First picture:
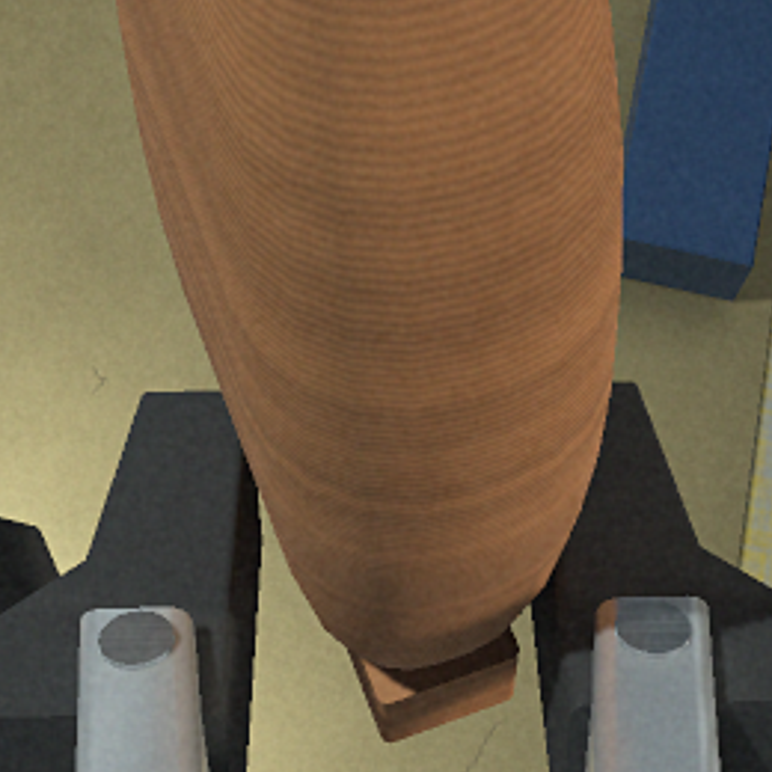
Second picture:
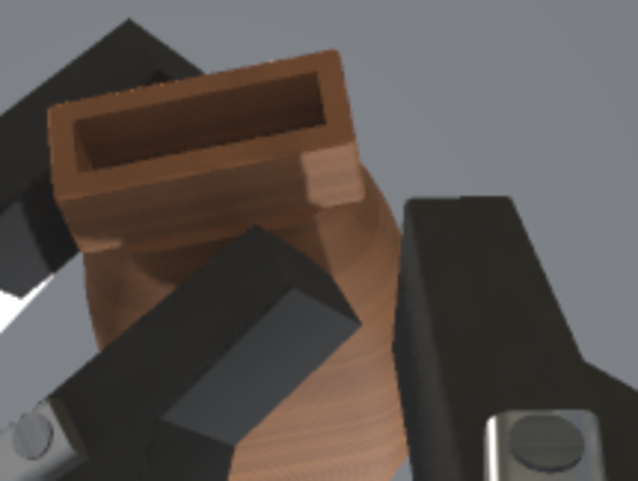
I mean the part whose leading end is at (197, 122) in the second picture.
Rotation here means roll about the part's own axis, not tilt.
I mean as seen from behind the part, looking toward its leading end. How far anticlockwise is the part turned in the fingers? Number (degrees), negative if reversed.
+19

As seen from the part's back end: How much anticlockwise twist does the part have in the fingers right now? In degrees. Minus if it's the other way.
+19

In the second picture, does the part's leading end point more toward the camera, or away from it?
Toward

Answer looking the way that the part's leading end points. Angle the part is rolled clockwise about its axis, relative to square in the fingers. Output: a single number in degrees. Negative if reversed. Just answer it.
-19

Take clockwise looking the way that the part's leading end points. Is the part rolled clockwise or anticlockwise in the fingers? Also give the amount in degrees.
19° anticlockwise
